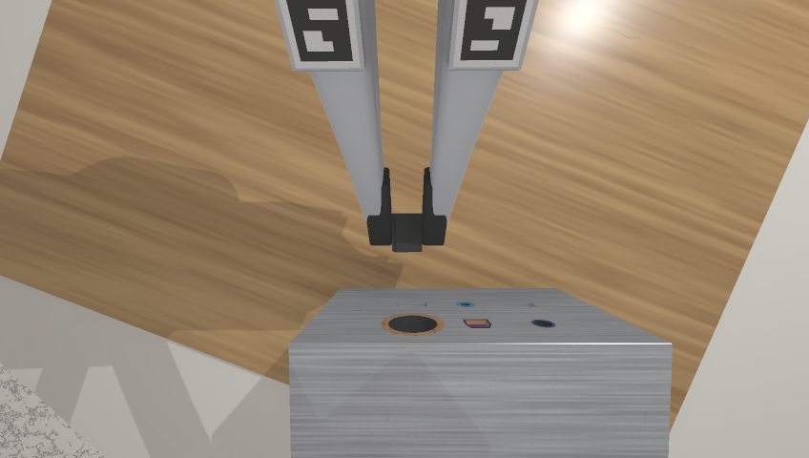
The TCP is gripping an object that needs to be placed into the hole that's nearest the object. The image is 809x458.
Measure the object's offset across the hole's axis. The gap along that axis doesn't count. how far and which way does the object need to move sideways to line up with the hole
2 mm right
